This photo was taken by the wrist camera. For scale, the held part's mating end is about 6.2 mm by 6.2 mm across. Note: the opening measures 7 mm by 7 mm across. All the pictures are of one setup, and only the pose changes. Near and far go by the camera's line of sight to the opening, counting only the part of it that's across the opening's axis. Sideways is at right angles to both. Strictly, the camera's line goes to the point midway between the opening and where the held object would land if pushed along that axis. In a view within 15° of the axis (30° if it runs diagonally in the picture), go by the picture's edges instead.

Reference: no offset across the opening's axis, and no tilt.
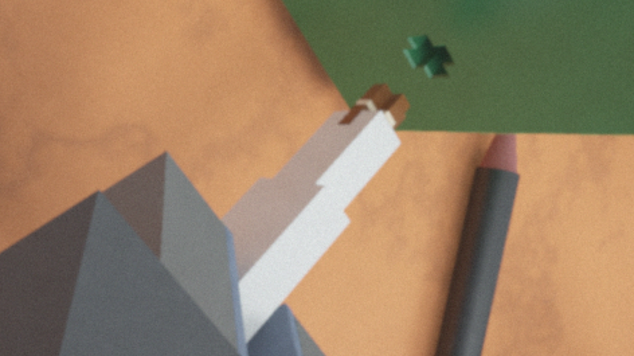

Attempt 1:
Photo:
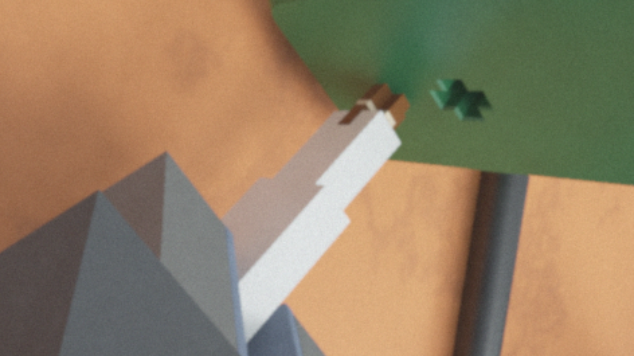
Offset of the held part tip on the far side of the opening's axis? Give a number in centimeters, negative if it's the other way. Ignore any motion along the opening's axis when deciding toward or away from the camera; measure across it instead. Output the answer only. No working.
+0.74
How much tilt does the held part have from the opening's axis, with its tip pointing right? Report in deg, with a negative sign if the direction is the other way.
+6
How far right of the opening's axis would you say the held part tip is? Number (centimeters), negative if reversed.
-0.78
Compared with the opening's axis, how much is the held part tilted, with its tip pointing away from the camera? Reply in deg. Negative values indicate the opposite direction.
+3
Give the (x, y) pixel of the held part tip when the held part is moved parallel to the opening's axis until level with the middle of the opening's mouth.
(392, 97)

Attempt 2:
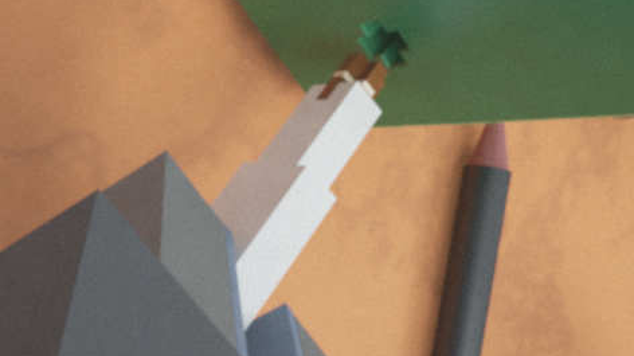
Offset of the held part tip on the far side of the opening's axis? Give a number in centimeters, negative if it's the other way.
+0.31
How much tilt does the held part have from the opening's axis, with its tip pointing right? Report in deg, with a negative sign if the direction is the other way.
-5
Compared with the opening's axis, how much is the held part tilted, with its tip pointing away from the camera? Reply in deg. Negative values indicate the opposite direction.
-2
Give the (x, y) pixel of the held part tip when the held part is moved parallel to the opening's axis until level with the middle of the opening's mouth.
(377, 57)

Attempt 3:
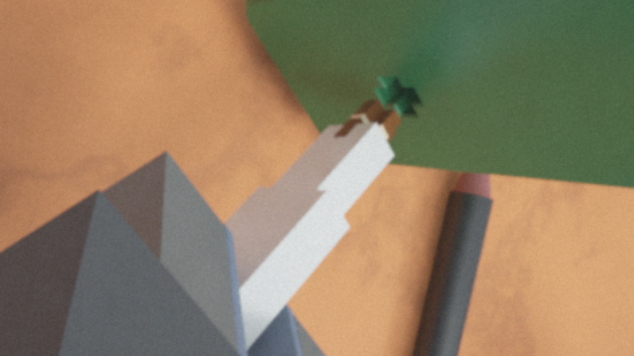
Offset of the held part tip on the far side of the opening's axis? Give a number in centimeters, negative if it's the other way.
+0.20
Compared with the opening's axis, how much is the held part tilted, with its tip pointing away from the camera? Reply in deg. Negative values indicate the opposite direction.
+6
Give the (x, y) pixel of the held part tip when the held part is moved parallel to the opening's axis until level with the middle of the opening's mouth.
(393, 103)

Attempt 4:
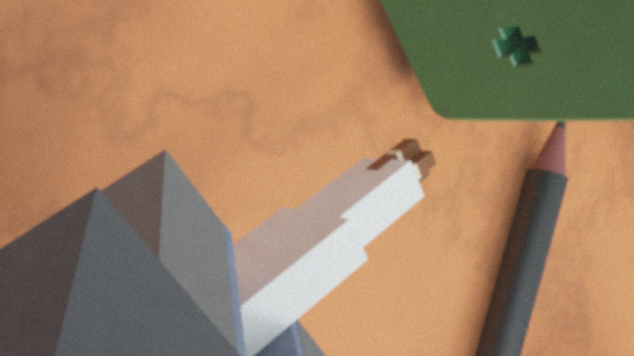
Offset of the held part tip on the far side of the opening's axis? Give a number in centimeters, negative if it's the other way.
-0.18
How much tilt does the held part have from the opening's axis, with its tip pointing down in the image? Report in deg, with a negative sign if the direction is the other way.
+5
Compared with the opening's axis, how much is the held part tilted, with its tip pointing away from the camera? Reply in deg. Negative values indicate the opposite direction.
+4
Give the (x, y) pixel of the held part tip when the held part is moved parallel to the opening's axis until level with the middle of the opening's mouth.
(528, 45)

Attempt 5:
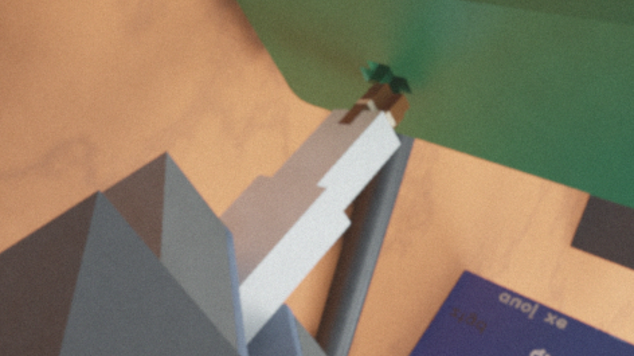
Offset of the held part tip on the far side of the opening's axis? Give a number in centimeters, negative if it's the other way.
+0.03
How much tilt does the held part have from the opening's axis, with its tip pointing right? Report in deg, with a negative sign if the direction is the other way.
+6
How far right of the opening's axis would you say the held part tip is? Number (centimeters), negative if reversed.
+0.21
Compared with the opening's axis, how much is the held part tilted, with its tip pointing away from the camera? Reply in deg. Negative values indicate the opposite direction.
+9
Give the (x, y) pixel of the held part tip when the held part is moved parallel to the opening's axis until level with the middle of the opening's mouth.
(397, 88)

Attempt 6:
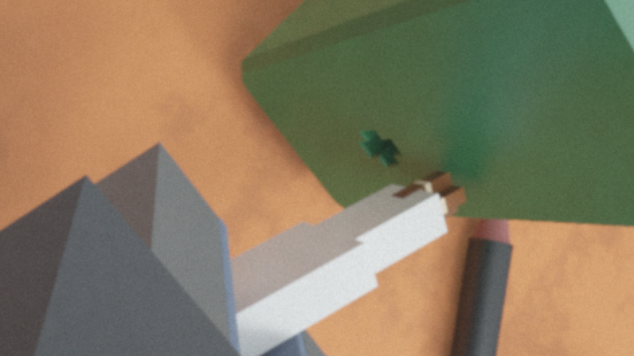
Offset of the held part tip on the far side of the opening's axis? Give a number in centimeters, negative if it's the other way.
-0.52
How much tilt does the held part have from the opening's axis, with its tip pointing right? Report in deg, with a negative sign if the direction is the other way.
+18
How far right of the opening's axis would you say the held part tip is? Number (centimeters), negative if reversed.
+1.15
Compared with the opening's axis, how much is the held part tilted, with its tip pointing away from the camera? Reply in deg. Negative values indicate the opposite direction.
+7
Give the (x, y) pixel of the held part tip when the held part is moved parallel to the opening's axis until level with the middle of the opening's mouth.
(455, 182)

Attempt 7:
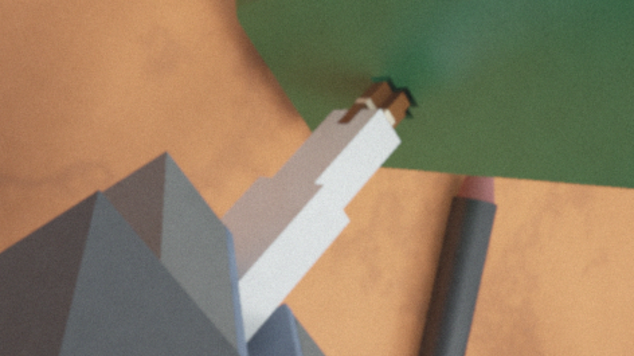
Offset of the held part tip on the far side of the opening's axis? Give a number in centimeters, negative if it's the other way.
+0.02
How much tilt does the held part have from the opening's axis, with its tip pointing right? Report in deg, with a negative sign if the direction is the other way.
0
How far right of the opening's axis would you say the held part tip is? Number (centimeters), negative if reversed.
-0.02
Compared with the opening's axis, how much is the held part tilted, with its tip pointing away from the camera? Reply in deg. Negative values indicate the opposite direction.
0
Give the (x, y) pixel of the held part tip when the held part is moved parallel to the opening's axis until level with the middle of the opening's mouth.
(390, 97)
